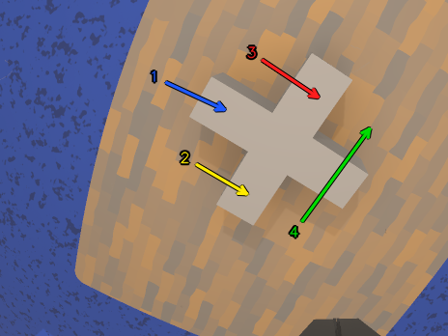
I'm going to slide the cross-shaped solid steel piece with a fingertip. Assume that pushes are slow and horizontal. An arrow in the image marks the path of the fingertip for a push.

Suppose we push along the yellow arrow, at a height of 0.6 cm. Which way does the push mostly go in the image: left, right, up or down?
right

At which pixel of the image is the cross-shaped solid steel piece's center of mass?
(281, 137)

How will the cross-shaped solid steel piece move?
It slides, and turns counterclockwise by about 30° (seen from above).
